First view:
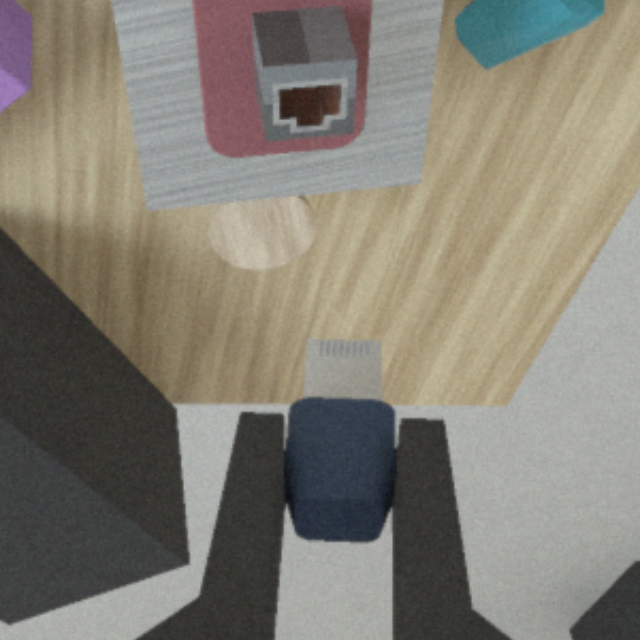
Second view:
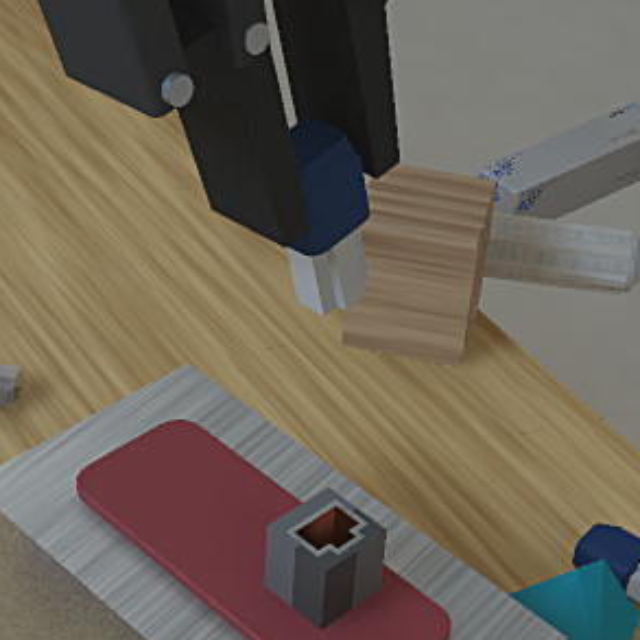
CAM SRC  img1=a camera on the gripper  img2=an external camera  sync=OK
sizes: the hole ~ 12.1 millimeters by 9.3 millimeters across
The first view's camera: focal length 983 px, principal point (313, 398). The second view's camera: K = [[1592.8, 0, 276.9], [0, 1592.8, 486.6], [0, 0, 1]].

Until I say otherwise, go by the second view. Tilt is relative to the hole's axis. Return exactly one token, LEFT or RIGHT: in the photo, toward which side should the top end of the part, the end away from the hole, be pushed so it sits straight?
RIGHT

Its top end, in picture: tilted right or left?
left

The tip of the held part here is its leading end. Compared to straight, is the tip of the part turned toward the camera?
No

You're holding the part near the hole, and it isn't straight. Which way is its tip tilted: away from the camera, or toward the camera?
away

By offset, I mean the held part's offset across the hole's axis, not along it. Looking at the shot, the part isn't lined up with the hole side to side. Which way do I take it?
Right

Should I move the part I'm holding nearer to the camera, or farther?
I should move it farther.

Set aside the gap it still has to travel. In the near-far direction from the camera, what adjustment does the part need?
Move it farther from the camera.
